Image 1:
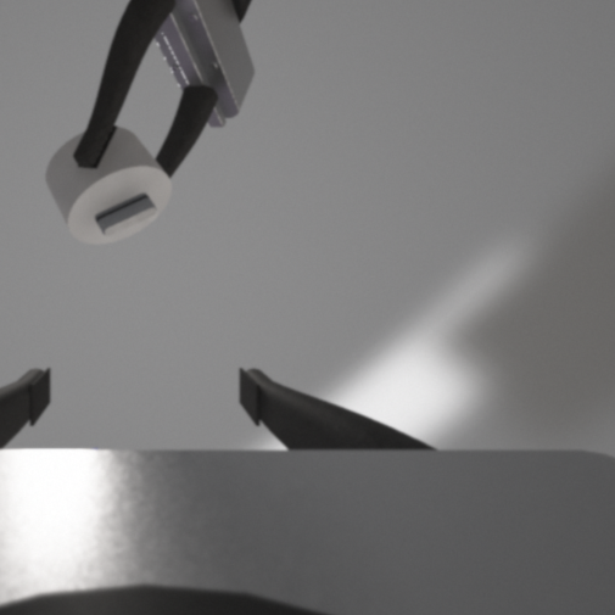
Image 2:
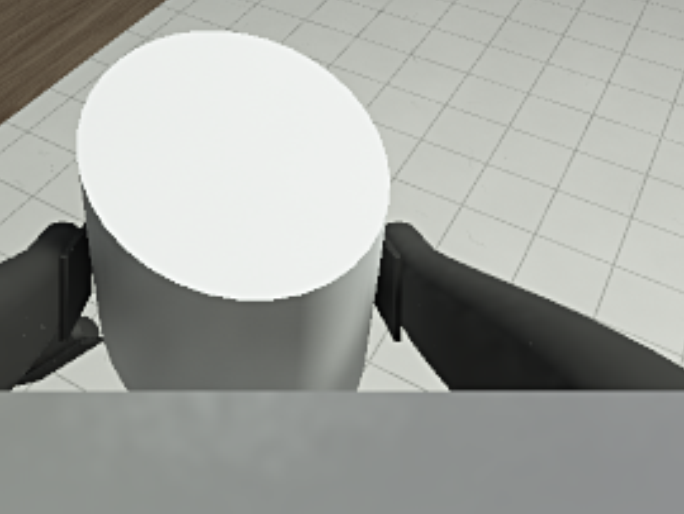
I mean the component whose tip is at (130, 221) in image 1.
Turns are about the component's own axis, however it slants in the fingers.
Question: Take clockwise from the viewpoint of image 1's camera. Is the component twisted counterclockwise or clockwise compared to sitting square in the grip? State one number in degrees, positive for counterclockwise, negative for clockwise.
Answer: -19
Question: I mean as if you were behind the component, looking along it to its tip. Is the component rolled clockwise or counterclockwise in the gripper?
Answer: counterclockwise
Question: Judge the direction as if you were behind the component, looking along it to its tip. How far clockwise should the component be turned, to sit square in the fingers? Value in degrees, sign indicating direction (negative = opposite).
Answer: 19
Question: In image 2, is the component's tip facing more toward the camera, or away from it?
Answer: away
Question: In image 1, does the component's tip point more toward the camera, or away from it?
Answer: toward
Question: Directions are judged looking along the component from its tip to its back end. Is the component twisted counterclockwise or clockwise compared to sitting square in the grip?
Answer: clockwise
